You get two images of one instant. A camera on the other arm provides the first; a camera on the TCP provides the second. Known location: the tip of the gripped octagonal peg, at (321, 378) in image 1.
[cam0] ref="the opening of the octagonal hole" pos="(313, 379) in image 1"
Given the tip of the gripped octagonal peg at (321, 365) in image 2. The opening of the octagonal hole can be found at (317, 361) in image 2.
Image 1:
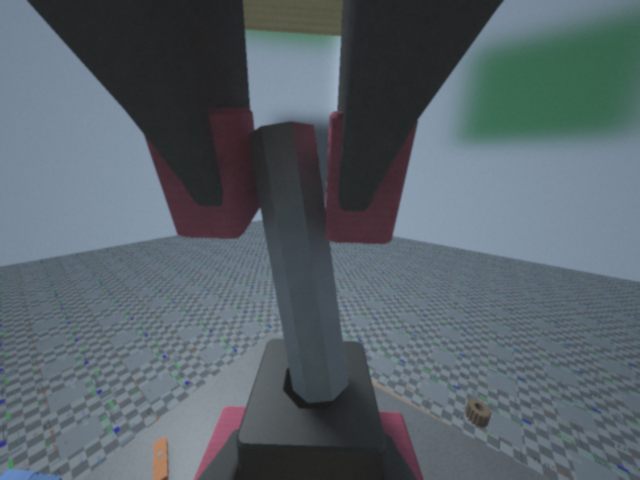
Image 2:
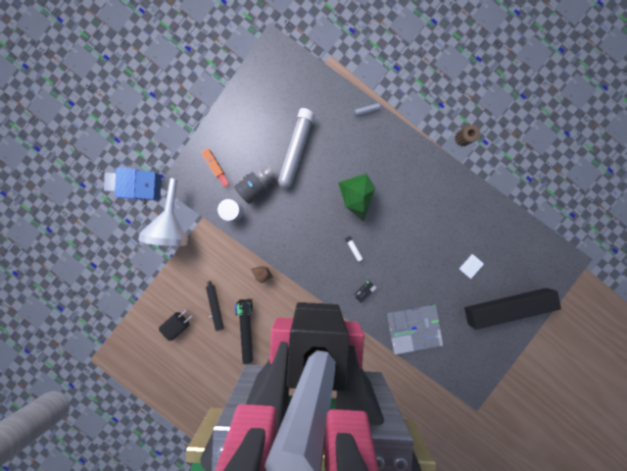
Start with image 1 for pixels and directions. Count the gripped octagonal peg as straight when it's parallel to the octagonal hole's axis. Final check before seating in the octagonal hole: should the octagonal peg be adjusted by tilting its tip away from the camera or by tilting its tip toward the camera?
It should be adjusted by tilting its tip 6° away from the camera.

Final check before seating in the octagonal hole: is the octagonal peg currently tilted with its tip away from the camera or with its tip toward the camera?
It is tilted with its tip 6° toward the camera.

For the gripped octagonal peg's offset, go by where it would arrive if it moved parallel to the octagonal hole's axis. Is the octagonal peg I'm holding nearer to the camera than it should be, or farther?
It's nearer than it should be.

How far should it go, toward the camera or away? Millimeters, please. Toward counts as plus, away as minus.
-0.6 mm

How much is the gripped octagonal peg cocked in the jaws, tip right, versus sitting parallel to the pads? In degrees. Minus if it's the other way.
+10

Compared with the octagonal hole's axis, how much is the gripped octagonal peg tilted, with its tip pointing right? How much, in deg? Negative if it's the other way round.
+10

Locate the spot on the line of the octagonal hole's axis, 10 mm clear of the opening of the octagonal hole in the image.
(315, 332)

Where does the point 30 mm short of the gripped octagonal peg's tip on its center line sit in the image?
(293, 203)

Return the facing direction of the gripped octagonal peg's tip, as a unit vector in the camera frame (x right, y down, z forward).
[0.14, 0.98, 0.17]

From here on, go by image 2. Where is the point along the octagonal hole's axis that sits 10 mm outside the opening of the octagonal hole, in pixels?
(318, 381)

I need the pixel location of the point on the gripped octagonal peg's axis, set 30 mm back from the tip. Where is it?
(302, 435)

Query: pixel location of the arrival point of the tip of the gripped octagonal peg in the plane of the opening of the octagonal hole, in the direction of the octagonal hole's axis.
(321, 363)

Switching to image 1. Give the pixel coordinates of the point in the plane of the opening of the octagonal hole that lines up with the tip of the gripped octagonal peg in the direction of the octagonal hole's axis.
(320, 383)

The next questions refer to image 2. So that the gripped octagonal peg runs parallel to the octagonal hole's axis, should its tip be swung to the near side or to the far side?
near side

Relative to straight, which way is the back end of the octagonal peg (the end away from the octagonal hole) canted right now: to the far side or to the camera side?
Camera side

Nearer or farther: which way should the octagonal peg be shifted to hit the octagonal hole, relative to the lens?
Nearer
